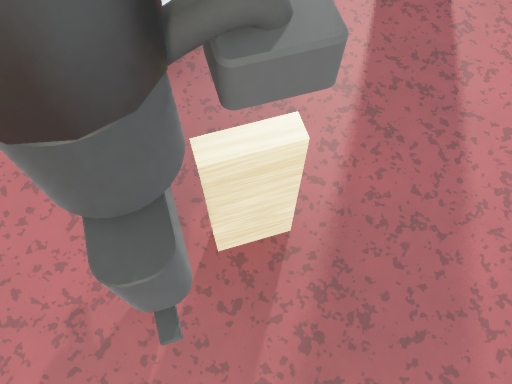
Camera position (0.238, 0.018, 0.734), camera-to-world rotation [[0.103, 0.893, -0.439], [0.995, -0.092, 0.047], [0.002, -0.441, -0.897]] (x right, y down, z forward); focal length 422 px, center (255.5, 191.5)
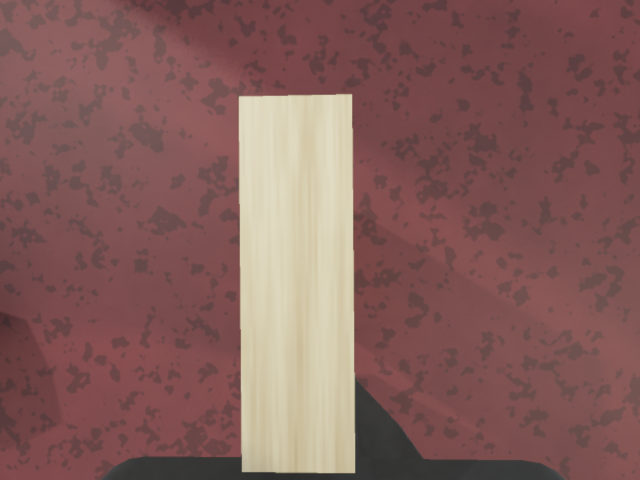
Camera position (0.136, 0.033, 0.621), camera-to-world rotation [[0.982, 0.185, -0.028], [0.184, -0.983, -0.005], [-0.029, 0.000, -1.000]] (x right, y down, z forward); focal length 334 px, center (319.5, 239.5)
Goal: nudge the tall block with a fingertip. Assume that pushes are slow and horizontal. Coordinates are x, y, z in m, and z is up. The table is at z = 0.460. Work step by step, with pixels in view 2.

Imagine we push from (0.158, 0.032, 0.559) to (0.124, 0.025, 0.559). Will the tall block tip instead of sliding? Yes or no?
Center of mass: (315, 259)
Path: (443, 266) to (256, 267)
The push is 0.099 m up, and the edge of the base is 0.008 m past the center of mass.
Tipping takes table friction over about 0.1, and most tables have more.
Answer: Yes
